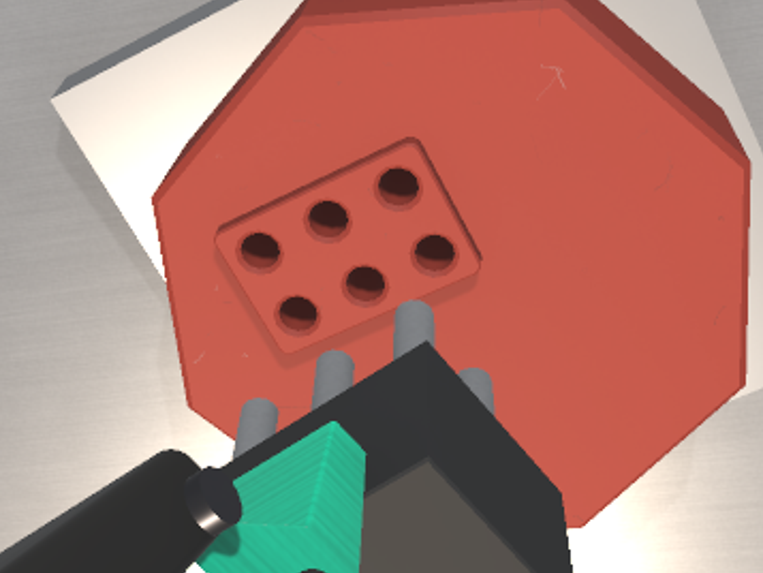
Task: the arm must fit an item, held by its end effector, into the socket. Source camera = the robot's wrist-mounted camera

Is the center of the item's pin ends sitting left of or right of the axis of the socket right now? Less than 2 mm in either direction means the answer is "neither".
right
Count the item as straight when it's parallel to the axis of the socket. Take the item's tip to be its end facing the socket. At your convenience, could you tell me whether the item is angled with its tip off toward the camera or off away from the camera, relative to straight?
Toward
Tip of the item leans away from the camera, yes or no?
No
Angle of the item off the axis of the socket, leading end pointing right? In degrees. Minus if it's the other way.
-4
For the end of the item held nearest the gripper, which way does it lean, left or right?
right
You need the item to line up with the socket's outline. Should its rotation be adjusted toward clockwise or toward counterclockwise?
It should be adjusted toward clockwise.
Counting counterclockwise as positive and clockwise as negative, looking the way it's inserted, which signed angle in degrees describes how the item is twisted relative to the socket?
9°
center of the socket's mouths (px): [346, 253]
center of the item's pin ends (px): [365, 398]
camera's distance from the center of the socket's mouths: 19.7 cm
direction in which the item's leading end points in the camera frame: [0.03, -0.49, 0.87]
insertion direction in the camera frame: [0.08, -0.40, 0.91]
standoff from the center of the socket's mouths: 40 mm
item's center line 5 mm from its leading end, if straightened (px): [361, 419]
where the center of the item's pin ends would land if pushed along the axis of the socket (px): [389, 262]
